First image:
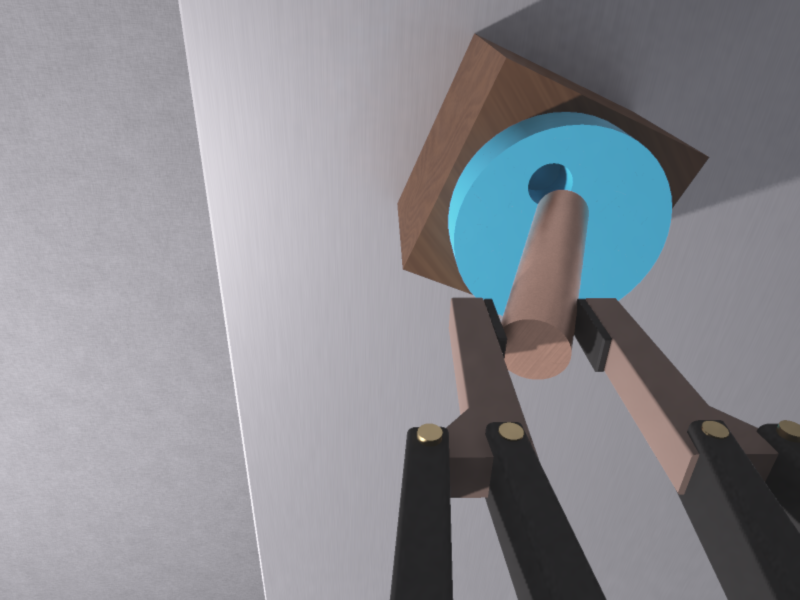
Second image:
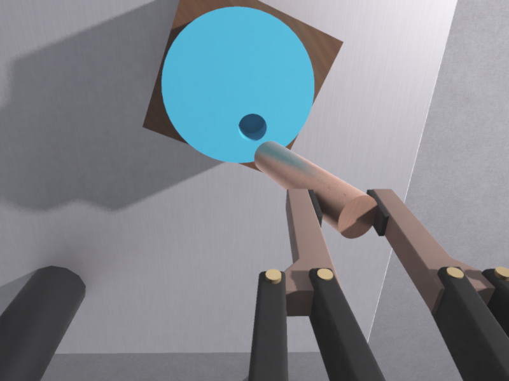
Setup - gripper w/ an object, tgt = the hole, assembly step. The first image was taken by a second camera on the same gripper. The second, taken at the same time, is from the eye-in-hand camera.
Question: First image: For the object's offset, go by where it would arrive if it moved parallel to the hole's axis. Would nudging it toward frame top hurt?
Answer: Yes
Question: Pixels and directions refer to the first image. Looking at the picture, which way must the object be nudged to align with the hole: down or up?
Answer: Down
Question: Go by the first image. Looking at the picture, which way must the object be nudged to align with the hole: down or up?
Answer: Down
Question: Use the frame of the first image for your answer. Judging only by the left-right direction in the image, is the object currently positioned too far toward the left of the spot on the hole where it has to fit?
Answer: Yes
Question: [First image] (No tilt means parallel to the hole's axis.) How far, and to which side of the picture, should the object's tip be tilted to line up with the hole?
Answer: 21° to the left
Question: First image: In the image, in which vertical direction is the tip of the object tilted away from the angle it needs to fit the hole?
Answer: Up
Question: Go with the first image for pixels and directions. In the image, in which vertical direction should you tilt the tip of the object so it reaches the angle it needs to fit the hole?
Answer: Down
